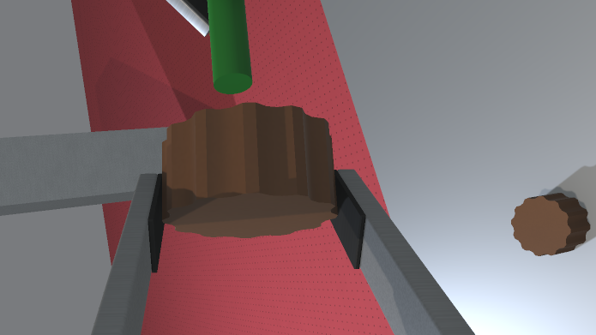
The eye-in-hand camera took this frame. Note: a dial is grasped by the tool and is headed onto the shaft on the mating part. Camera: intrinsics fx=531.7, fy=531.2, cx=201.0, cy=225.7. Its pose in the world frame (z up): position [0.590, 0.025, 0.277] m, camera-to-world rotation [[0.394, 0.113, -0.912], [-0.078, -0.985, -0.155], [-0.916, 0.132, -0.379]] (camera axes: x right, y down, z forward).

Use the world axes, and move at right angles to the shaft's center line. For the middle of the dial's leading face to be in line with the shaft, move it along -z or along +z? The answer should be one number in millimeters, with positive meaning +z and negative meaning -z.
+3.4

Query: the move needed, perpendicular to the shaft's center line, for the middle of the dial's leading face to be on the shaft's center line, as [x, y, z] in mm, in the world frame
[3.4, 2.1, 3.4]

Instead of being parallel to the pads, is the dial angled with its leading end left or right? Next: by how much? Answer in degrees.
0°

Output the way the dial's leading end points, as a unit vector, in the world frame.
[-0.34, 0.92, -0.20]

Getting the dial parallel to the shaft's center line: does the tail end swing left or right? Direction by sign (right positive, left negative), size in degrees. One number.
+3

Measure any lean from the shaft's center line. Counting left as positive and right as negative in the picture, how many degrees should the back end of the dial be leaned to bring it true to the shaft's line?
-3°

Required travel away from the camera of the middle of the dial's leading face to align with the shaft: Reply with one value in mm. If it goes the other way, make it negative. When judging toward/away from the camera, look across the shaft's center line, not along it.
-5.1

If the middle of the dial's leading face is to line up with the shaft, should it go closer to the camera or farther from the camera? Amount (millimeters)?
closer, 5.1 mm

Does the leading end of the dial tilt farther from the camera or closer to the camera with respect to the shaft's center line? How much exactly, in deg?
closer, 2°

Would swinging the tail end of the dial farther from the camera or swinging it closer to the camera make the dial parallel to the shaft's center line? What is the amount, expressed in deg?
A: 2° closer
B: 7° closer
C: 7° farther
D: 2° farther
A
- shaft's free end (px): [233, 84]
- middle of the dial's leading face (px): [245, 141]
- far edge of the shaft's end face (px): [234, 94]
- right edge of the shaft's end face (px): [252, 81]
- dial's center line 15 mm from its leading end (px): [249, 218]
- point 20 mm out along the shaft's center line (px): [241, 186]
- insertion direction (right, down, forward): [-0.06, -0.96, 0.28]
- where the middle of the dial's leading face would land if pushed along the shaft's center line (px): [241, 97]
